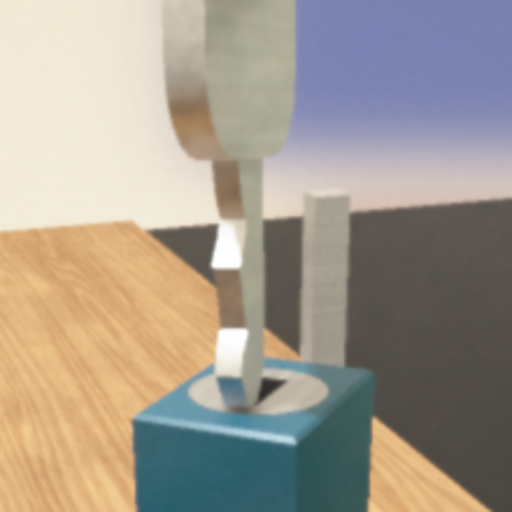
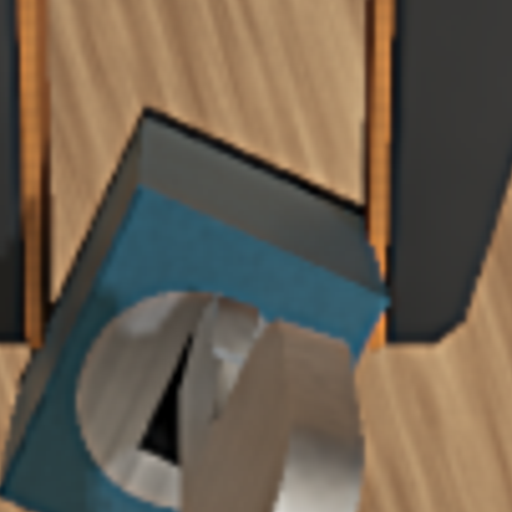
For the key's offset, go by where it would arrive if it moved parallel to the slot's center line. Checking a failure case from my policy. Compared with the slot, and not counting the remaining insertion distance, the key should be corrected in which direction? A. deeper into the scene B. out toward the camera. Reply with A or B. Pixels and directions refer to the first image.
A

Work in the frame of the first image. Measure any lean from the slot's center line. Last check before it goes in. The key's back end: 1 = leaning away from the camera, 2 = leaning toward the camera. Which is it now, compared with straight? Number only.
1

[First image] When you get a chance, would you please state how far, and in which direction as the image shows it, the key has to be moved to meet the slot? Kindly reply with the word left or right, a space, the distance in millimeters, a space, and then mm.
right 1.6 mm

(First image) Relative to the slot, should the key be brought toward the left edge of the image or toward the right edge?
It should be brought toward the right edge.
